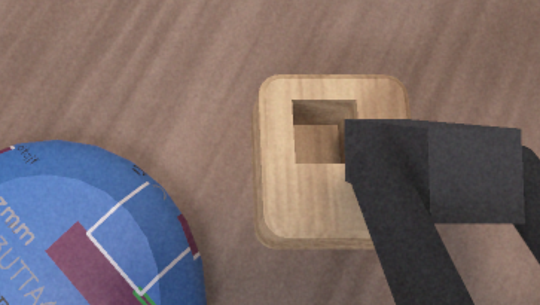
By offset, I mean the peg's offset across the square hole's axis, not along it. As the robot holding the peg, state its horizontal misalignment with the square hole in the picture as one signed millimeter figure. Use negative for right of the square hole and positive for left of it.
-12.1 mm
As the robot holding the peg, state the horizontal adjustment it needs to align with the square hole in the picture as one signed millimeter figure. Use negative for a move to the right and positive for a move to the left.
+12.1 mm
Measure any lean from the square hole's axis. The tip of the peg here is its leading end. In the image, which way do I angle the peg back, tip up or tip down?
Tip down
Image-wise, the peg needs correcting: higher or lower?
Higher
